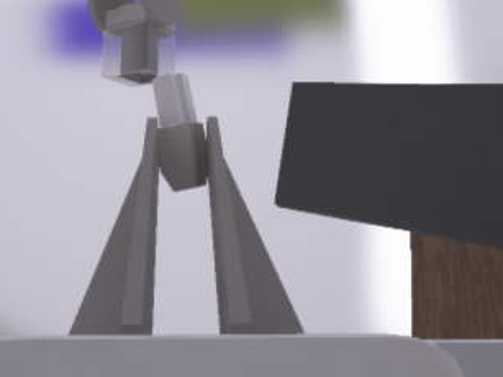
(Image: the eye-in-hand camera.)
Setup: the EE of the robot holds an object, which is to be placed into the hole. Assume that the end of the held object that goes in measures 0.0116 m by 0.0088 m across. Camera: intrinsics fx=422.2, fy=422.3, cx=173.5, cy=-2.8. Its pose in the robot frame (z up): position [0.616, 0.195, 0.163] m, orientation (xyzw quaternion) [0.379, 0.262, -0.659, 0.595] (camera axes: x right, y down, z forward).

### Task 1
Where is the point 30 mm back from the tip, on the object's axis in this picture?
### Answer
(188, 178)
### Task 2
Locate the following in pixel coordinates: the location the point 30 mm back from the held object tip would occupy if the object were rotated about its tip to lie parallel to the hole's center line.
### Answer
(169, 180)
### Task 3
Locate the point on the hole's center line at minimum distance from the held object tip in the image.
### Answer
(139, 82)
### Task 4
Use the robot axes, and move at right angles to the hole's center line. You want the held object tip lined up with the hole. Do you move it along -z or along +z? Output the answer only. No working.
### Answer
+z
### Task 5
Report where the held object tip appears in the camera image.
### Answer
(169, 78)
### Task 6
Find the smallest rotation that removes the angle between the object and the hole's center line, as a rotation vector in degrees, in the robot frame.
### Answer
[3, -8, 6]
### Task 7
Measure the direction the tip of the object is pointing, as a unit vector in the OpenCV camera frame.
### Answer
[-0.19, -0.90, 0.40]
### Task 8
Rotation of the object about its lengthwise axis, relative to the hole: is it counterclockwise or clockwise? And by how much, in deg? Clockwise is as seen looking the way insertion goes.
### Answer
Clockwise, 4°
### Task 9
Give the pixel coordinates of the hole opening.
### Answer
(139, 78)
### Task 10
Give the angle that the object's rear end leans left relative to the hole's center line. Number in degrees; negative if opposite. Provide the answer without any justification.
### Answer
-10
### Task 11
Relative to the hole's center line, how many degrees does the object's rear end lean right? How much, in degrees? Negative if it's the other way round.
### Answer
10
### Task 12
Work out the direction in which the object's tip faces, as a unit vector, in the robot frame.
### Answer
[-0.95, -0.07, 0.29]
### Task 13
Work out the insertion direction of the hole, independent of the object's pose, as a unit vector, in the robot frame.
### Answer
[-0.97, -0.19, 0.16]
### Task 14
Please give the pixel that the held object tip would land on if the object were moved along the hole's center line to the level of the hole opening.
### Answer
(169, 73)
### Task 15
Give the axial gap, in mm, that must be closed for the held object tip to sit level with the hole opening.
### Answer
1.4 mm
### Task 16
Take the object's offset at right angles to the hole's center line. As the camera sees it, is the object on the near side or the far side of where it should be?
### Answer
the near side
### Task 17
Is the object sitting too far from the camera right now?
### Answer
No
